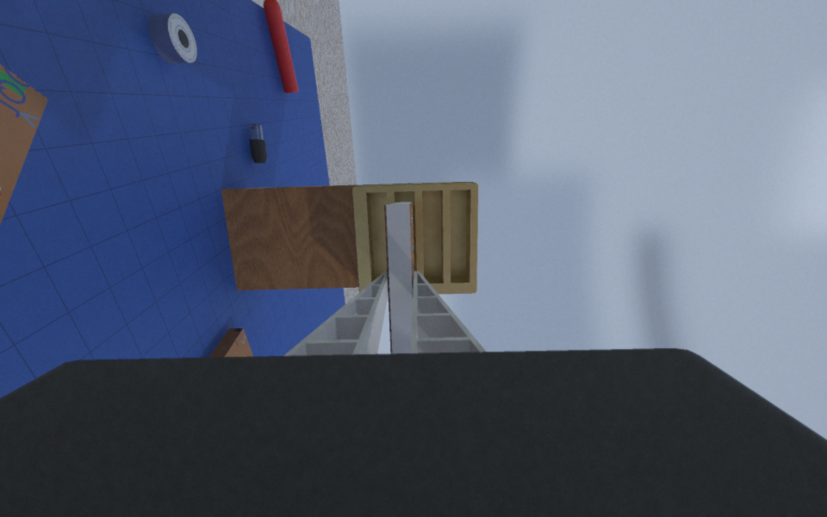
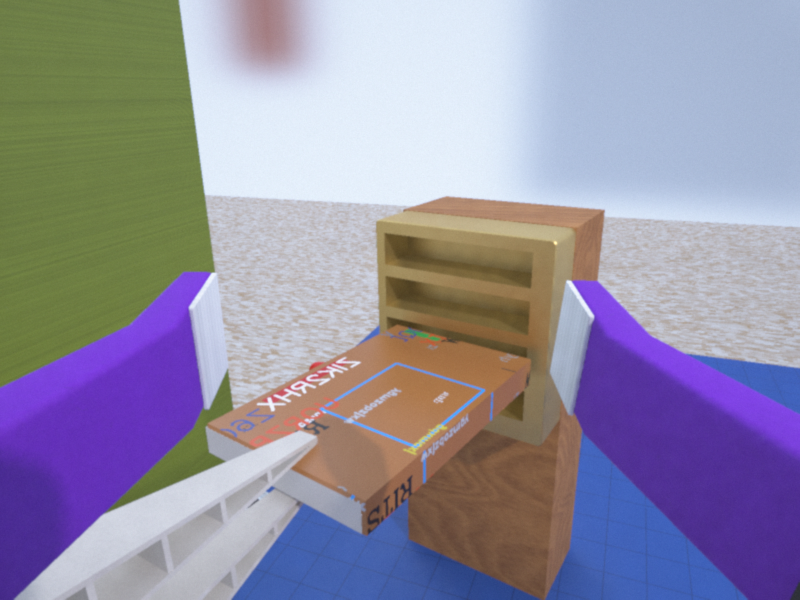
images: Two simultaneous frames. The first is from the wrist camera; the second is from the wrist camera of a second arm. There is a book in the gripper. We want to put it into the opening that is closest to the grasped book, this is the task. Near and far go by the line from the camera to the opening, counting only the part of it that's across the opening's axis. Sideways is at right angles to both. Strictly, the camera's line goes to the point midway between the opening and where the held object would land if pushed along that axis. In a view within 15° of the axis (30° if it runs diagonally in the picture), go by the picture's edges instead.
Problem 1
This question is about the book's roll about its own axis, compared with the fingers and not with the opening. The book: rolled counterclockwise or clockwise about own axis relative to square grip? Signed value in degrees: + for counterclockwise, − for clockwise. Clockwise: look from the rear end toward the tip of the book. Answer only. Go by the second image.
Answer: 0
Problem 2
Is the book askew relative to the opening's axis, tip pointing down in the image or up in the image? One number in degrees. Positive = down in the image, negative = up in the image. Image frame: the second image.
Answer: 3
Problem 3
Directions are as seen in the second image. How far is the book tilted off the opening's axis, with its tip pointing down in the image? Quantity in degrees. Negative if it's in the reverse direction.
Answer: 3
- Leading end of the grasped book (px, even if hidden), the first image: (405, 247)
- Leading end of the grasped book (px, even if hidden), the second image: (459, 352)
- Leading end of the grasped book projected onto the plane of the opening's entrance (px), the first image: (405, 246)
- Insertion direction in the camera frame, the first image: [0.01, -0.23, 0.97]
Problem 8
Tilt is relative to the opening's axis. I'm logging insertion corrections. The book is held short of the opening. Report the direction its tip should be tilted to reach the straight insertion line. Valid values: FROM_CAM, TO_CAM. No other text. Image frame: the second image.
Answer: FROM_CAM
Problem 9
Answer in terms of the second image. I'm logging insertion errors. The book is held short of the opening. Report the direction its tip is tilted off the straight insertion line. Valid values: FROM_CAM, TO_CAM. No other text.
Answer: TO_CAM
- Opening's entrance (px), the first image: (406, 239)
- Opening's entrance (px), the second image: (451, 346)
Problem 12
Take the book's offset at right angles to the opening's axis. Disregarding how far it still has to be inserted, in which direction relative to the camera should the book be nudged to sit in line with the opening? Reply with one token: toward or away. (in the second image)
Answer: away
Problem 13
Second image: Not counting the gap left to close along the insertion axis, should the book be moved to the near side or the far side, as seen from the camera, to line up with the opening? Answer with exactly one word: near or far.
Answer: far
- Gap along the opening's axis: 3.6 mm
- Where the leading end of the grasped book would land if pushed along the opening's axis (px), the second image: (463, 349)
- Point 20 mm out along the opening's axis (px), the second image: (432, 361)
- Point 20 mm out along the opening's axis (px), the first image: (405, 243)
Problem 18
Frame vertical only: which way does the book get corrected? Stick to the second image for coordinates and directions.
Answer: Toward the top
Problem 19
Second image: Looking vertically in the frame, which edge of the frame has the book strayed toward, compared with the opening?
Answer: The bottom edge
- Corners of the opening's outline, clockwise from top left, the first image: (394, 191), (414, 191), (417, 284), (397, 284)
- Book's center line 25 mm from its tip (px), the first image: (405, 252)
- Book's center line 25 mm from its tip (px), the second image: (432, 370)
